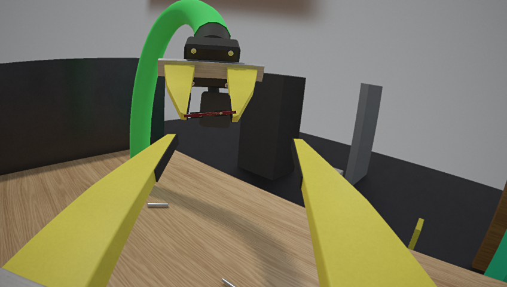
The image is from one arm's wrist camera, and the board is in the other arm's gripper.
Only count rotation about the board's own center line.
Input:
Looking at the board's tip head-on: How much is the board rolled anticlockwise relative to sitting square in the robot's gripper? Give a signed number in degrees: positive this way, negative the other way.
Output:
6.9

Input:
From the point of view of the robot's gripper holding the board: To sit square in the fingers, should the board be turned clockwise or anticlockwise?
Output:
anticlockwise

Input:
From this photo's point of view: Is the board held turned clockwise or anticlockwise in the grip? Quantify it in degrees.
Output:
6.9 degrees anticlockwise
